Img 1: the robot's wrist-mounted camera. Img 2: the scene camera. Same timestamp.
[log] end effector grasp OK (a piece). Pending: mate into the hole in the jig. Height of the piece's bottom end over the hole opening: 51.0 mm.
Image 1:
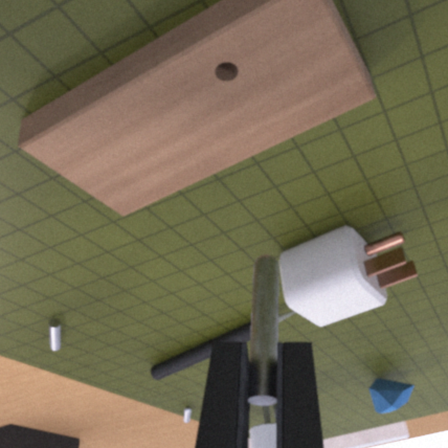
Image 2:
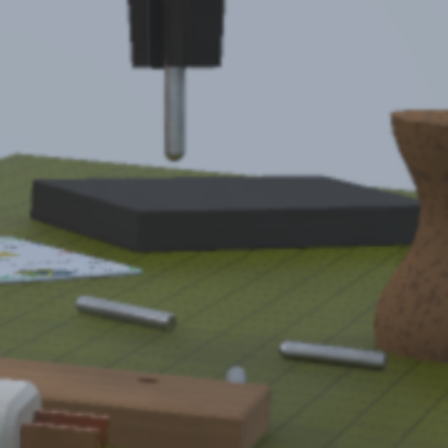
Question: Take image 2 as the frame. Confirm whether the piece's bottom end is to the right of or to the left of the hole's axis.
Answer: right

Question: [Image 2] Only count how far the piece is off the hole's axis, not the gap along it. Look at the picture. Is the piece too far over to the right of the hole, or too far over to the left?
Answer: right

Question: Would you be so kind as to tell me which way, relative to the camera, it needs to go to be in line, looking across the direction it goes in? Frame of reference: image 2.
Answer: Away from the camera

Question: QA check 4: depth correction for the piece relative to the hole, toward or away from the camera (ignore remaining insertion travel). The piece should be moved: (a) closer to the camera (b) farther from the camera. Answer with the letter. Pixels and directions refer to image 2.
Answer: b

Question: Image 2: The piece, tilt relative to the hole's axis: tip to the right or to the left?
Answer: right

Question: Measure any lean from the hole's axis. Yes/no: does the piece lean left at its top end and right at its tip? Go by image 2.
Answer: yes

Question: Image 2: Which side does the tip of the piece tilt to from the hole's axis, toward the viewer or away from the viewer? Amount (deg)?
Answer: toward, 7 deg

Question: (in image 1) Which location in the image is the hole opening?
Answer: (226, 71)

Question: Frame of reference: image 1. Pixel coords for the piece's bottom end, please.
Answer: (266, 256)

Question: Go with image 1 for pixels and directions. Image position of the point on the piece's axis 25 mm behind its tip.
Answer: (263, 383)

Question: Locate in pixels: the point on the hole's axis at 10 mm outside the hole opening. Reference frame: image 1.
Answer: (230, 102)

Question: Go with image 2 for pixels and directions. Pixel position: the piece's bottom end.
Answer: (174, 161)

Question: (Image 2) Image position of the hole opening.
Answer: (147, 380)

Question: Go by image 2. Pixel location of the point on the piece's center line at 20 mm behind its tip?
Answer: (174, 73)

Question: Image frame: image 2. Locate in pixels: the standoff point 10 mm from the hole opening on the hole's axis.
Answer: (150, 337)

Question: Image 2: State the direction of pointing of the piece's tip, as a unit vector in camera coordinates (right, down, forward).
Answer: [0.01, 1.00, 0.03]

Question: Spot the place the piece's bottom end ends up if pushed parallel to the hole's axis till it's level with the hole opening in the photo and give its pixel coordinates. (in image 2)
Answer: (160, 382)

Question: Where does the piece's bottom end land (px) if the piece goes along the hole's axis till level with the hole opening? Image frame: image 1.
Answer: (241, 69)

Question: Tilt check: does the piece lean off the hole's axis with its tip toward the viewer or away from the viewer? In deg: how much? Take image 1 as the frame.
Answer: away, 4 deg

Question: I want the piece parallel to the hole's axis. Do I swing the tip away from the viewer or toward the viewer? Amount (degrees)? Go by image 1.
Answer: toward, 4 deg
